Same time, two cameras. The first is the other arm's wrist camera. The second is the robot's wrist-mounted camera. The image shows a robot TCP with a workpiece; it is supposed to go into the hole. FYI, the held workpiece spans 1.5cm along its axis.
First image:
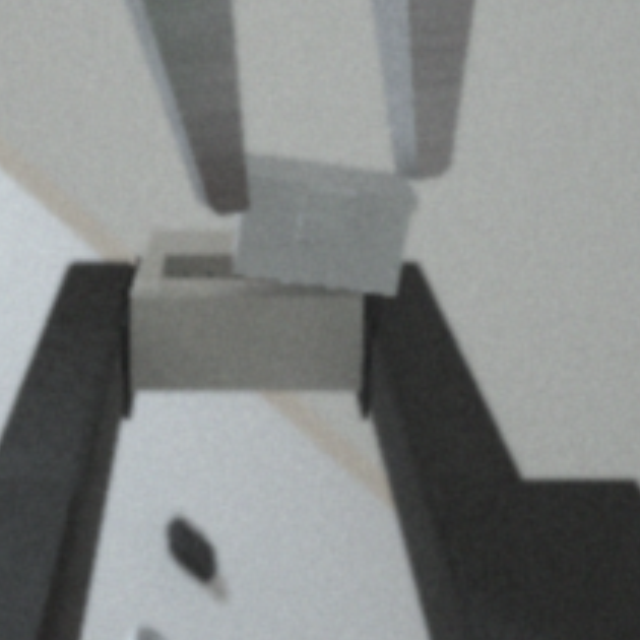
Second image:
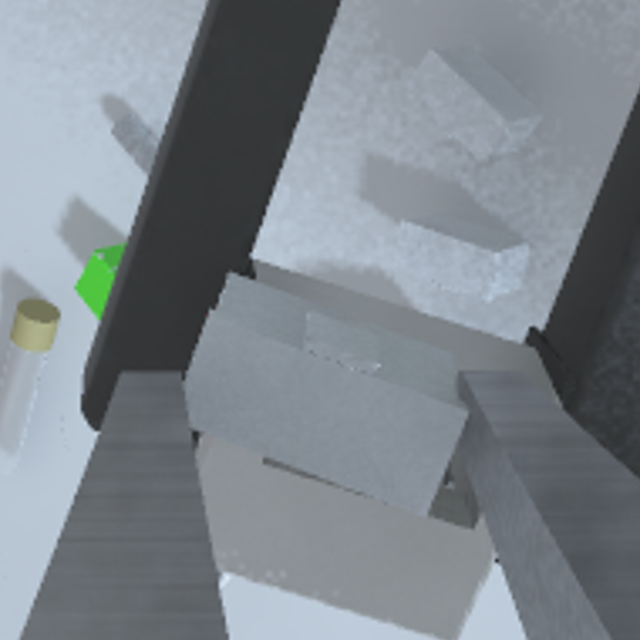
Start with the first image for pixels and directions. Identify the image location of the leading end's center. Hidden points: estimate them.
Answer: (310, 270)

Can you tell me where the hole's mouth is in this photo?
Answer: (236, 266)

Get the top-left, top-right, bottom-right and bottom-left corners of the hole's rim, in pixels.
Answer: (164, 254), (307, 254), (314, 278), (159, 278)

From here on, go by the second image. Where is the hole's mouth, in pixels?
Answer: (386, 454)

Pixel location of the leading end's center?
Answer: (322, 357)

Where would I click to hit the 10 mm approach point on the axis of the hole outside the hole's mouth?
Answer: (397, 505)

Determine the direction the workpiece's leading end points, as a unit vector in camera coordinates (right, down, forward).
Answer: [0.19, -0.20, 0.96]

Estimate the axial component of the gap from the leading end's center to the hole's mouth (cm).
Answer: 0.29

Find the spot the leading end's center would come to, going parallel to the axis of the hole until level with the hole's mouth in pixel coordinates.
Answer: (319, 345)

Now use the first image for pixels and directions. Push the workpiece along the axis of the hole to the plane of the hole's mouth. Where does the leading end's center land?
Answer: (310, 288)

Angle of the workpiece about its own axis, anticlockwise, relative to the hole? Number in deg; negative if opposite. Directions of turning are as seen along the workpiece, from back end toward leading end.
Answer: 0

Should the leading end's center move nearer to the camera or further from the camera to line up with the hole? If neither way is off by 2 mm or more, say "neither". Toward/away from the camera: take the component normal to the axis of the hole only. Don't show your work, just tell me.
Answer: further

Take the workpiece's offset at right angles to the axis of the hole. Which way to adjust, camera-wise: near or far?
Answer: Far.

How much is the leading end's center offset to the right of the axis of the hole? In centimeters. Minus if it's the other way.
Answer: 1.17

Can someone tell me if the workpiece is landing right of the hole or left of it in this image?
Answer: It's landing right of it.

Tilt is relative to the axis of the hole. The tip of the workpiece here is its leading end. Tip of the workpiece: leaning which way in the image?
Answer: Left

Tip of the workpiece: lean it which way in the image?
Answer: Right

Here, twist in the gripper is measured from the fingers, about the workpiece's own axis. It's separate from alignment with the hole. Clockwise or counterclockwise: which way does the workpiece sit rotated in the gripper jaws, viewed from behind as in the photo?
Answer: Clockwise

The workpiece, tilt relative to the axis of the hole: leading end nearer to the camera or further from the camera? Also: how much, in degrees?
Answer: 4 deg further

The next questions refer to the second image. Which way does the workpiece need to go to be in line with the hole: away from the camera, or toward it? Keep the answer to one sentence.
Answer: It needs to go away from the camera.

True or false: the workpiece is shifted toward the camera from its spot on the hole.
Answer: True
